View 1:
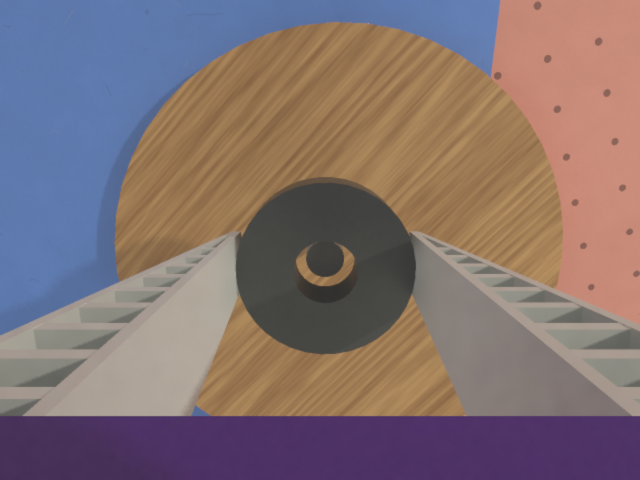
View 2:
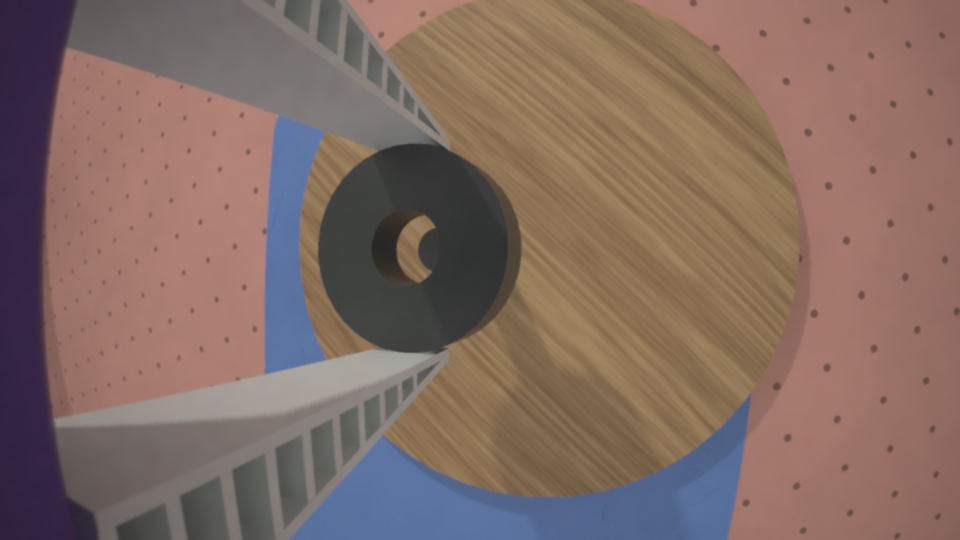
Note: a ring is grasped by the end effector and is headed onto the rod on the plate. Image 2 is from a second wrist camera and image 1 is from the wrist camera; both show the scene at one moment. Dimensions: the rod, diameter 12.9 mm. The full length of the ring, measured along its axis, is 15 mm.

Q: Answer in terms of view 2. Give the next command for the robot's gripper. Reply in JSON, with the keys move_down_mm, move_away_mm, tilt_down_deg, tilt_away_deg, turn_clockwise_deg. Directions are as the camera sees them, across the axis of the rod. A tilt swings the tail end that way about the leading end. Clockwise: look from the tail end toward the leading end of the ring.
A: {"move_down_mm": -0.2, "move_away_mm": -1.5, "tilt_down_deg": 0, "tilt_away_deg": 0, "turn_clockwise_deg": 0}
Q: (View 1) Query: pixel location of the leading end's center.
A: (325, 258)
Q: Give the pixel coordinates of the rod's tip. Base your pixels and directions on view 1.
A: (325, 259)
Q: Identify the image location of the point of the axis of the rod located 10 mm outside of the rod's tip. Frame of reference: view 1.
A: (325, 268)
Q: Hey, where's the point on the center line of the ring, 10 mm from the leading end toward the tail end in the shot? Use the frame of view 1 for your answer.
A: (325, 267)
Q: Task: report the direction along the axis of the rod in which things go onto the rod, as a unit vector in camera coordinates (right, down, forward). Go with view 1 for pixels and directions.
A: [0.00, -0.25, 0.97]
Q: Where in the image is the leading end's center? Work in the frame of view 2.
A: (427, 249)
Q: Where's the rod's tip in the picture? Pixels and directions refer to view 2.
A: (438, 249)
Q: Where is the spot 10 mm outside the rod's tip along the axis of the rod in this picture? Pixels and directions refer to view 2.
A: (424, 248)
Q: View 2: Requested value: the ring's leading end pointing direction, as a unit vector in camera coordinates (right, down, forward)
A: [0.30, 0.00, 0.95]
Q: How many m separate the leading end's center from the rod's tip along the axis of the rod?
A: 0.0044 m
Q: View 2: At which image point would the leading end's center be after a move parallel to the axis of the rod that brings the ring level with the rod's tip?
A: (433, 250)
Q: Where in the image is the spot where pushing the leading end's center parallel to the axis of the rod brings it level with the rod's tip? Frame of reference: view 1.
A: (325, 254)
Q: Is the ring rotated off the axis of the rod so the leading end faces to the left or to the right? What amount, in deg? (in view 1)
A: 0°
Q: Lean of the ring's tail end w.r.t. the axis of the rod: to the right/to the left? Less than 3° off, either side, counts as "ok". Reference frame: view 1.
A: ok
